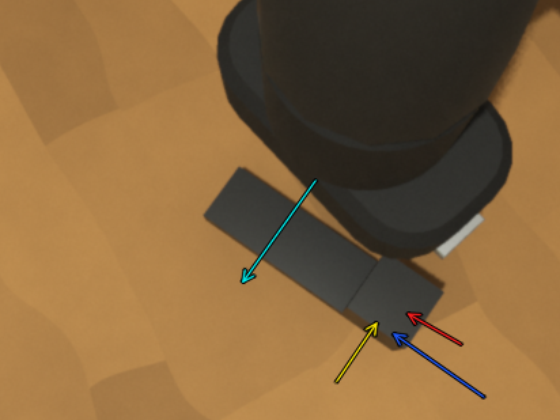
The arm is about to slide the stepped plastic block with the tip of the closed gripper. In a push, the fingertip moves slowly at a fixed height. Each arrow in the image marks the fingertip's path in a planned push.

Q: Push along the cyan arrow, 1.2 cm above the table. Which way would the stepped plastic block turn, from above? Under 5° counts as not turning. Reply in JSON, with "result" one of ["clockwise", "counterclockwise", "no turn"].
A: {"result": "counterclockwise"}
